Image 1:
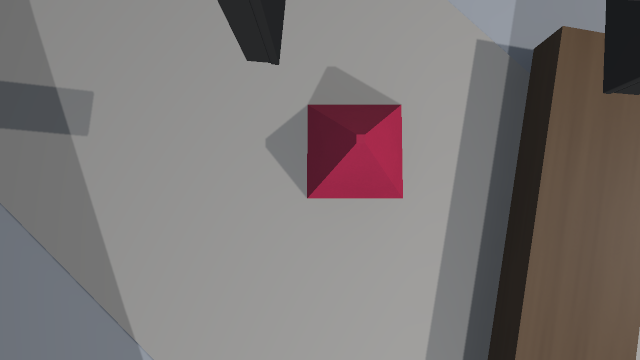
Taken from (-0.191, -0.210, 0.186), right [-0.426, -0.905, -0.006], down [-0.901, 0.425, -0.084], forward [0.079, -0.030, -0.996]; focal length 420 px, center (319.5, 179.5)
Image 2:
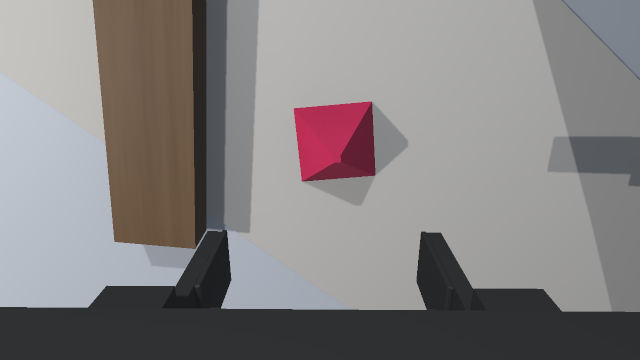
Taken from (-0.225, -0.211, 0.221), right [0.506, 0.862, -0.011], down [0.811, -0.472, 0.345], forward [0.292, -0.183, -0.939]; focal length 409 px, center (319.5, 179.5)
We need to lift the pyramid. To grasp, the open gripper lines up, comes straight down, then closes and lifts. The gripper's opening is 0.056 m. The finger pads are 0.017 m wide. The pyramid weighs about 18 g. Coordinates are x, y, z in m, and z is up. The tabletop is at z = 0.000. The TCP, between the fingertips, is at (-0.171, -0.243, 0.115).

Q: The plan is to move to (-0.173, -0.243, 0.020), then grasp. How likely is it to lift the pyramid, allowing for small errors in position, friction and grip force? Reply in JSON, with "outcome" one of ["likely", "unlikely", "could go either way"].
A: {"outcome": "could go either way"}

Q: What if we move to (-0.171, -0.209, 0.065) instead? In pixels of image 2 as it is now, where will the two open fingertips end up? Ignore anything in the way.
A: (327, 152) and (469, 153)
